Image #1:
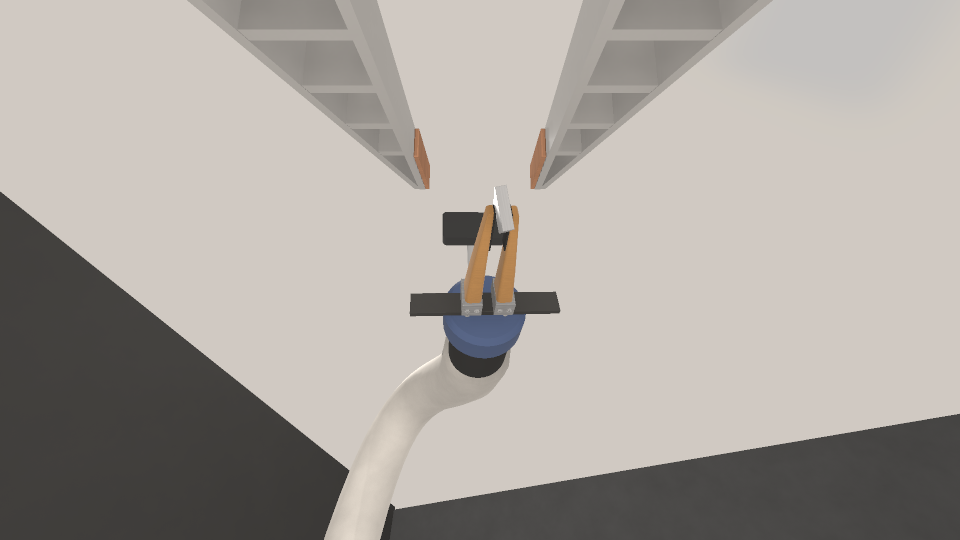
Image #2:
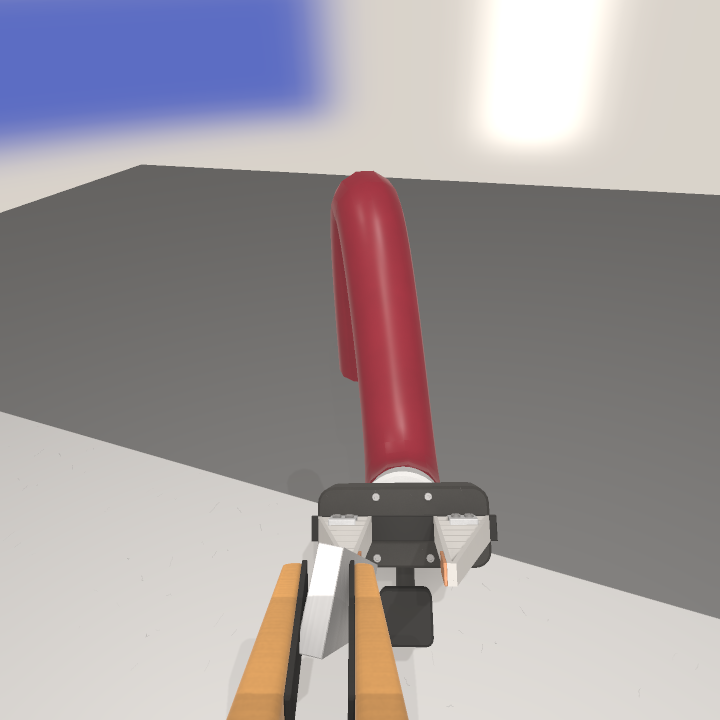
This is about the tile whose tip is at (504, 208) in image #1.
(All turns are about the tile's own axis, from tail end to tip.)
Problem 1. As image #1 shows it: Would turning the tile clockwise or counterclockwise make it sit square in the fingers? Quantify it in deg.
Clockwise, 11 deg
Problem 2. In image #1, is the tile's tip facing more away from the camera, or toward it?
Toward
